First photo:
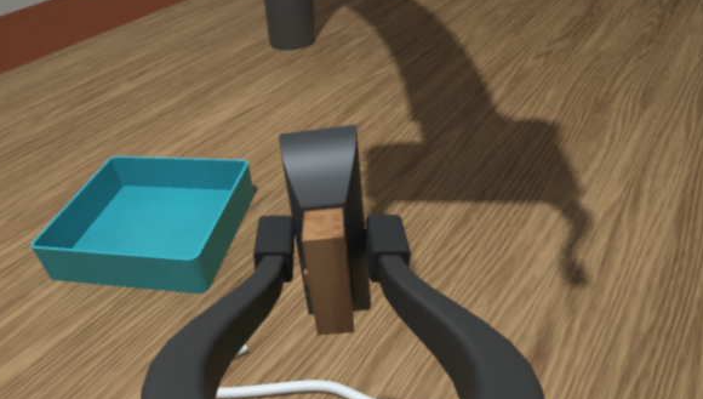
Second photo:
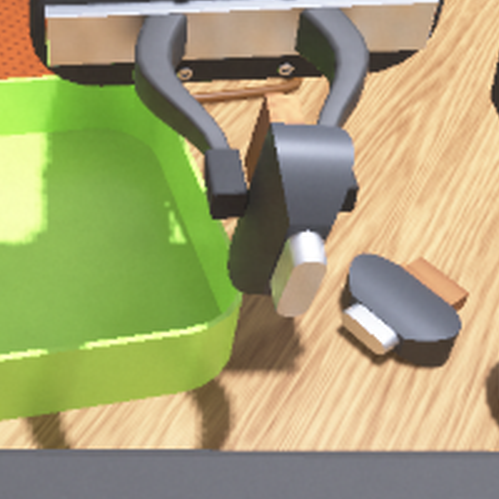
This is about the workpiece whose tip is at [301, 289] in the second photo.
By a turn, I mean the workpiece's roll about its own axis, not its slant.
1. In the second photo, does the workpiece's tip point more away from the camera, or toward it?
toward
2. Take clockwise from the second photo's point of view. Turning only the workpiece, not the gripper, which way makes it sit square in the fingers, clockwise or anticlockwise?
anticlockwise
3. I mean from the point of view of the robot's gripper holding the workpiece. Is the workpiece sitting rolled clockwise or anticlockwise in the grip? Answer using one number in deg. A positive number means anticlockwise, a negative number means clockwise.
7
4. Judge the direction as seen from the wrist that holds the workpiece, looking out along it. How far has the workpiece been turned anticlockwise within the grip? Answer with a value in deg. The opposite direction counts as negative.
7
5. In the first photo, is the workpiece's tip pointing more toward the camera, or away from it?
away
